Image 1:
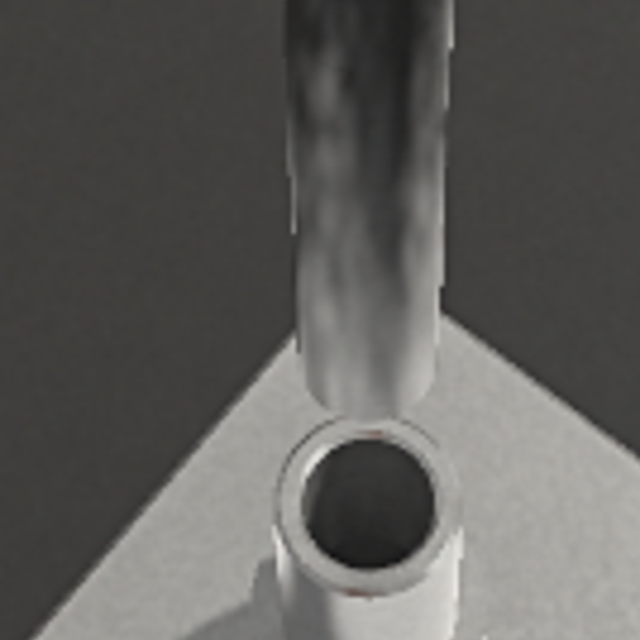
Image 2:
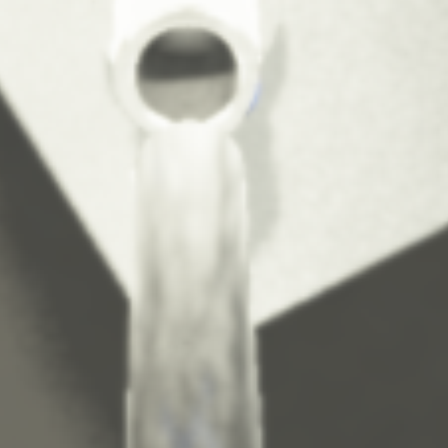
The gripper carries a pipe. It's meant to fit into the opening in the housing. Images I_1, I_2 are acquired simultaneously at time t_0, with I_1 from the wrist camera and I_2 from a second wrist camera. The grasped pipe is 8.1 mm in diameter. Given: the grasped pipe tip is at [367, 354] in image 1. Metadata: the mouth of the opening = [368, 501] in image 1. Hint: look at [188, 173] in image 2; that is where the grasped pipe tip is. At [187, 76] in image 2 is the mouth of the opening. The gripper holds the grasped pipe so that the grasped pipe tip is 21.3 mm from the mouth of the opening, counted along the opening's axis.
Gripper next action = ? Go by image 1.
It's lined up and straight, so guide it straight in.
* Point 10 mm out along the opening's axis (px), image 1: [368, 435]
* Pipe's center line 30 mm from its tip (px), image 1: [367, 96]
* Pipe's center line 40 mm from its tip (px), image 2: [193, 407]
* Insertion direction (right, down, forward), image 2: [-0.02, -0.32, 0.95]
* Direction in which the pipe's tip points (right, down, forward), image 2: [-0.02, -0.32, 0.95]
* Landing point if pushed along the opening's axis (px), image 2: [187, 76]
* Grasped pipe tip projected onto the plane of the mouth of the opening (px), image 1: [368, 500]
